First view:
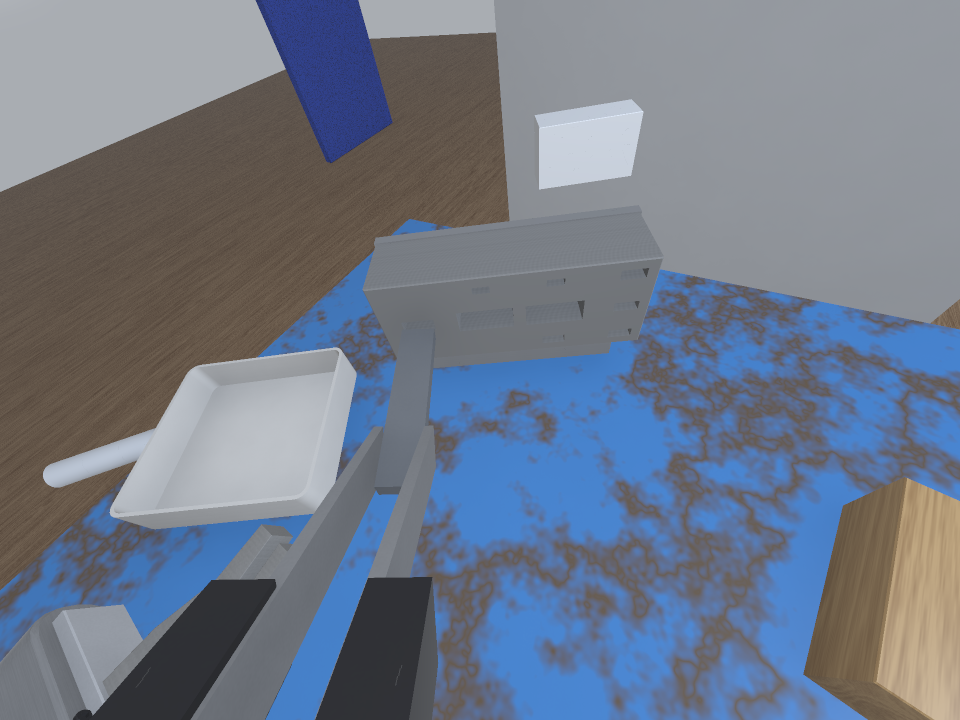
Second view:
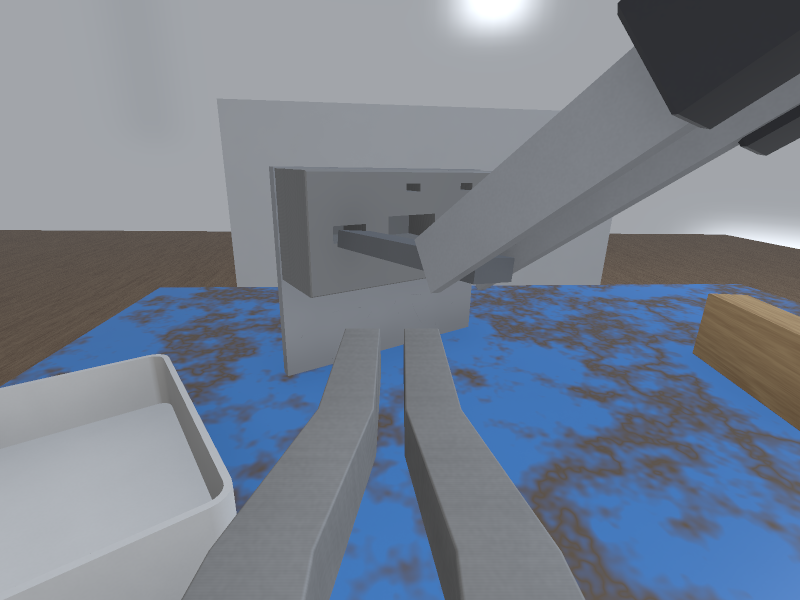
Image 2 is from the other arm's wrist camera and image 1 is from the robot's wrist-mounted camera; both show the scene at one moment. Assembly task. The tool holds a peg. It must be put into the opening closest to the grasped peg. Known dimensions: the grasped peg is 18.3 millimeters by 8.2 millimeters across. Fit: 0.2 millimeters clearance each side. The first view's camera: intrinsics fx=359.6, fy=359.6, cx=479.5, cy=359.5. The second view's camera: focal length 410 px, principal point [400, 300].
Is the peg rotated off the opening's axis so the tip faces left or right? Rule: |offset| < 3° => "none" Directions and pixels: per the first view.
none
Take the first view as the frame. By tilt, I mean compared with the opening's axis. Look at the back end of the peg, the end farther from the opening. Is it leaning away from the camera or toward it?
Toward it
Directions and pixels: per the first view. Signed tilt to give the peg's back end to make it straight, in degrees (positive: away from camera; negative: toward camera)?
+2.4°
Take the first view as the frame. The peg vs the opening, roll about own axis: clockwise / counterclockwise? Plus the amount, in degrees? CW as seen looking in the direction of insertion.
6.1° clockwise
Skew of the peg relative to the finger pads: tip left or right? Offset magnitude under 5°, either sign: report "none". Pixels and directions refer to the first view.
none
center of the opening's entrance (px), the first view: [418, 326]
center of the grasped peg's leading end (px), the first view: [419, 334]
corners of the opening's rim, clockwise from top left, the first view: [401, 322], [433, 319], [436, 330], [405, 333]
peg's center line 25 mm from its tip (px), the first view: [414, 367]
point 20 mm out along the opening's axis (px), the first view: [415, 353]
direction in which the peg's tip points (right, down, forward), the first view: [-0.02, -0.76, 0.65]
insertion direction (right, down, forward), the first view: [-0.01, -0.78, 0.62]
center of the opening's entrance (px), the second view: [350, 233]
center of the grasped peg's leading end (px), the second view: [354, 238]
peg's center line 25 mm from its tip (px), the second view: [382, 245]
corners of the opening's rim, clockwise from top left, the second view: [332, 226], [366, 223], [366, 240], [333, 244]
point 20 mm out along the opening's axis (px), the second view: [370, 240]
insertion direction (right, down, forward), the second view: [-0.57, -0.27, 0.77]
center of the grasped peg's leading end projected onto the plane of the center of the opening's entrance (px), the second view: [350, 237]
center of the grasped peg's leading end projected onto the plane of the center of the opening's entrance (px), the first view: [419, 328]
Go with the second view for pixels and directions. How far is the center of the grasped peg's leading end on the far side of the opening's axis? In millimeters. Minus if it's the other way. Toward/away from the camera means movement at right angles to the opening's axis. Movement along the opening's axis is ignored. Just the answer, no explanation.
1
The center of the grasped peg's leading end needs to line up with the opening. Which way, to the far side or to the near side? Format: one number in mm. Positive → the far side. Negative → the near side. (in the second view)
-1
